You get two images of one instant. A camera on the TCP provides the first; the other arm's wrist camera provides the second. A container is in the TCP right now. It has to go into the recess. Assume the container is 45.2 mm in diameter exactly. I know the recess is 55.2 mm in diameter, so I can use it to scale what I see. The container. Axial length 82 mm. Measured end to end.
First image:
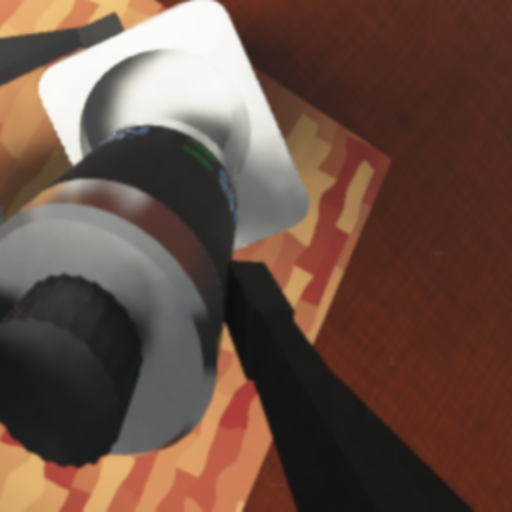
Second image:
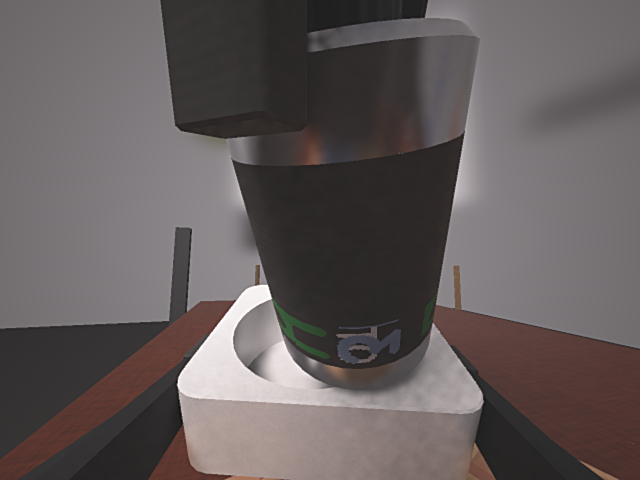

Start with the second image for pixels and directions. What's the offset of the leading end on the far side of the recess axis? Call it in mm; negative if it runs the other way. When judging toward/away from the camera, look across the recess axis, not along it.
-7

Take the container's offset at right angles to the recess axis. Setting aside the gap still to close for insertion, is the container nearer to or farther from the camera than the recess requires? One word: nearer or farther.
nearer

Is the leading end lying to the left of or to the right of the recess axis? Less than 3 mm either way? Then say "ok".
right

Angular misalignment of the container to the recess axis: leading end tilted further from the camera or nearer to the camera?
further

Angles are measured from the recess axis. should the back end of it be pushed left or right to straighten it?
right

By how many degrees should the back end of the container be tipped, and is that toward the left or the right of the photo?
6.3°, toward the right.
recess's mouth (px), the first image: (163, 133)
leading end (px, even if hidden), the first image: (162, 188)
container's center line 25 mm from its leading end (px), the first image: (142, 223)
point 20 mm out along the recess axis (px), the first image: (171, 152)
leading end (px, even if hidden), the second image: (352, 320)
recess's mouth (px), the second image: (312, 325)
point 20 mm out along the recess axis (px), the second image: (313, 274)
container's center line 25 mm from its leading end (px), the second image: (348, 257)
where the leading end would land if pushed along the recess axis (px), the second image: (351, 340)
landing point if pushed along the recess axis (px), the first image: (159, 180)
